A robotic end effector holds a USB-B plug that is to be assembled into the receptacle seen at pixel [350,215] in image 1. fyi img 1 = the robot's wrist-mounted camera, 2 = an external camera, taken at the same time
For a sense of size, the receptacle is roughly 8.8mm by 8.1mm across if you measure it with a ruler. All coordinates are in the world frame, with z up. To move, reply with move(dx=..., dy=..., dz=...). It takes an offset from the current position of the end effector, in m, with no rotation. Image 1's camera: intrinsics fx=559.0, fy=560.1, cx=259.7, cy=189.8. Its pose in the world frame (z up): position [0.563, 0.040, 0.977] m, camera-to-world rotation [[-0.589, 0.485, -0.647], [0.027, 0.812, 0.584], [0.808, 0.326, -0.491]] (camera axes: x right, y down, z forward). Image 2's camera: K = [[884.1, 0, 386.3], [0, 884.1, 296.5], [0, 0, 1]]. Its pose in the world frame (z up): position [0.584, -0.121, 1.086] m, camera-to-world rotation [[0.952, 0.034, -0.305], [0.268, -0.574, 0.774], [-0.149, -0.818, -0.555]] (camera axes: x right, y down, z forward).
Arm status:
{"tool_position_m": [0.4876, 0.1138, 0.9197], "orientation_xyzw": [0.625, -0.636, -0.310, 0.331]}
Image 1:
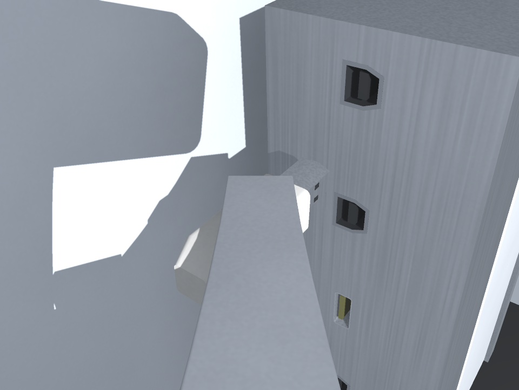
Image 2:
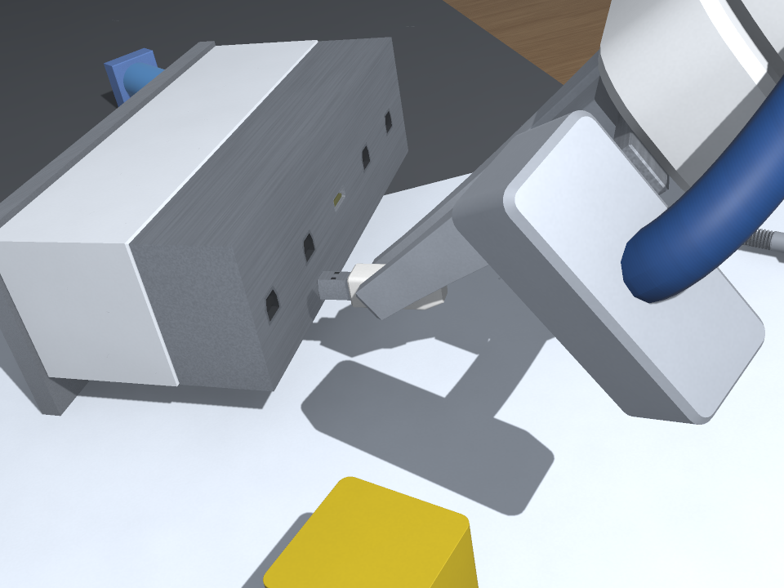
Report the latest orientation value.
[0.625, -0.636, -0.310, 0.331]
